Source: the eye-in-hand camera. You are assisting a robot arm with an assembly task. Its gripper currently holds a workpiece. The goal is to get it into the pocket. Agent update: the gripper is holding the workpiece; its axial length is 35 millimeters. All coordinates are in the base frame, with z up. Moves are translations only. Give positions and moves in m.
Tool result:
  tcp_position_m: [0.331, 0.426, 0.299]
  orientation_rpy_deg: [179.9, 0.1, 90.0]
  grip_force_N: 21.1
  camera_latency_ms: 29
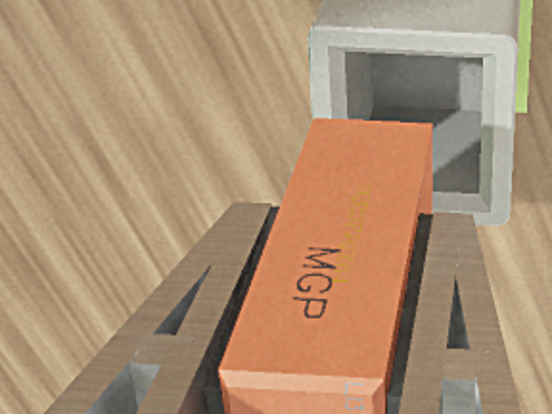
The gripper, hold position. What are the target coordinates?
[0.331, 0.426, 0.299]
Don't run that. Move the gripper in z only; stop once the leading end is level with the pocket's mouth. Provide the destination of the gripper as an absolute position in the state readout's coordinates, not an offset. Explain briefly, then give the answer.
Now at [0.331, 0.426, 0.299]
Move by [0.000, 0.000, -0.010]
x: 0.331 + 0.000 = 0.331
y: 0.426 + 0.000 = 0.426
z: 0.299 - 0.010 = 0.289
Answer: [0.331, 0.426, 0.289]
